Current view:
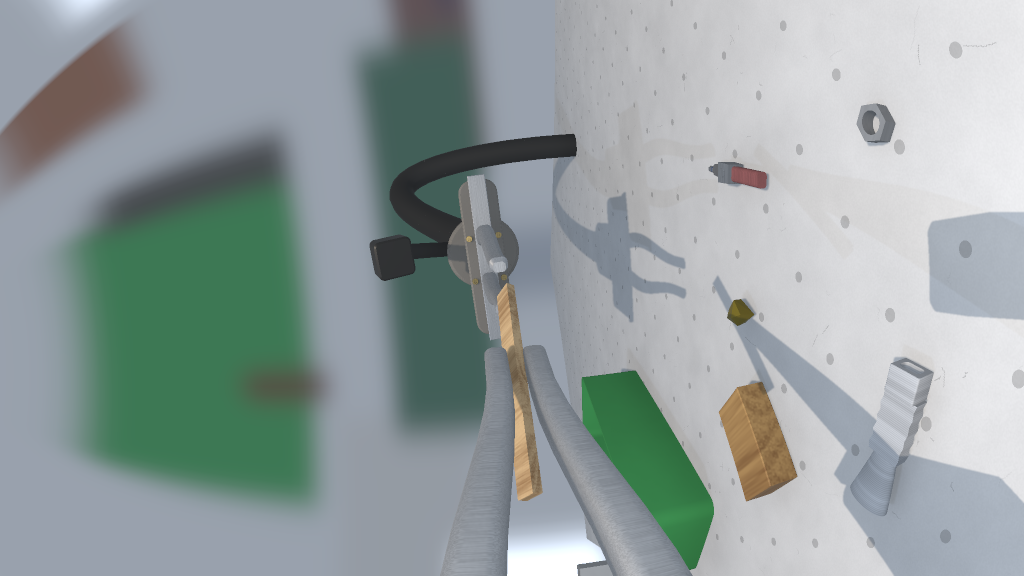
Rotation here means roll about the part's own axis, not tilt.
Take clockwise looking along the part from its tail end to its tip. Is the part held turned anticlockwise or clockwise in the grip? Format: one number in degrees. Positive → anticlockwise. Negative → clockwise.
-26
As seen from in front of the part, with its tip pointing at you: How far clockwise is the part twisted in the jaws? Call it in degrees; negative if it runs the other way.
-26
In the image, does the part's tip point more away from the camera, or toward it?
Away
